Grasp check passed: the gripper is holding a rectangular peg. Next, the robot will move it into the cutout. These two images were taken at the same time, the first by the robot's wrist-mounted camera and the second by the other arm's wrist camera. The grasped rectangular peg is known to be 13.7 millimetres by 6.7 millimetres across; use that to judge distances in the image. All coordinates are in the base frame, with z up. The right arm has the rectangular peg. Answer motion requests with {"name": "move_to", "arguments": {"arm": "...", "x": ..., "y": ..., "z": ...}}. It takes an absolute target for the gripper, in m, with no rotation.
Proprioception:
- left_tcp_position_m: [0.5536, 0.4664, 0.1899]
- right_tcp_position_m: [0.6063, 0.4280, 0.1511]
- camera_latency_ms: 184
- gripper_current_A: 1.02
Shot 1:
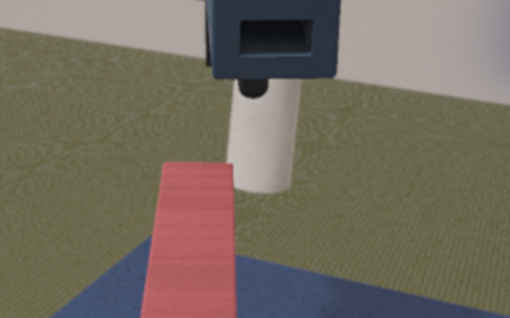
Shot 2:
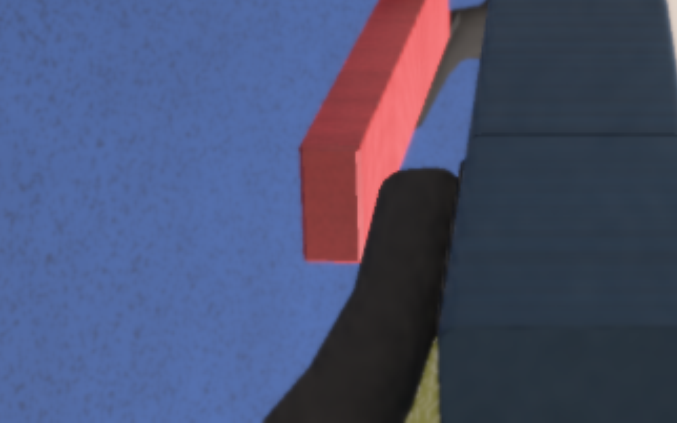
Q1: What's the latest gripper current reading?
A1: 1.02 A
